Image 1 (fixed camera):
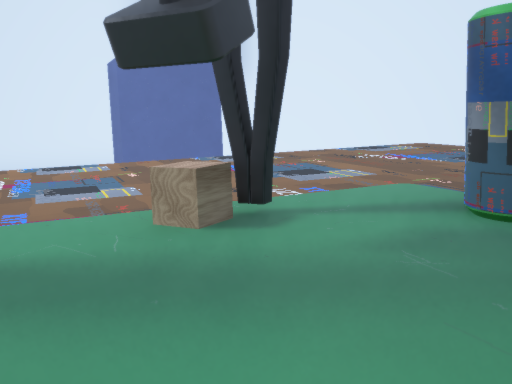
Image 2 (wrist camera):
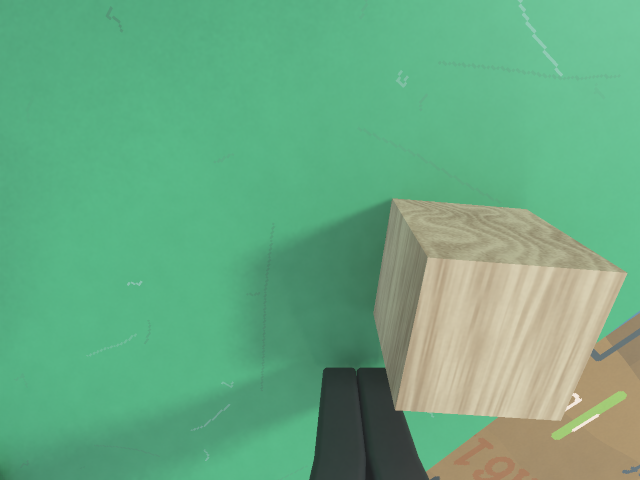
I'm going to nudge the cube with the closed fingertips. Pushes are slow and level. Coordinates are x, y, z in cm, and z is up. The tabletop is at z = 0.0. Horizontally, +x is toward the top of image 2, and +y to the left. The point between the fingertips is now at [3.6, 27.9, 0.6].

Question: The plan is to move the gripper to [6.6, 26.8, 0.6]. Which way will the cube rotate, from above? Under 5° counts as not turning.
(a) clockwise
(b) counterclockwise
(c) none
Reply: a
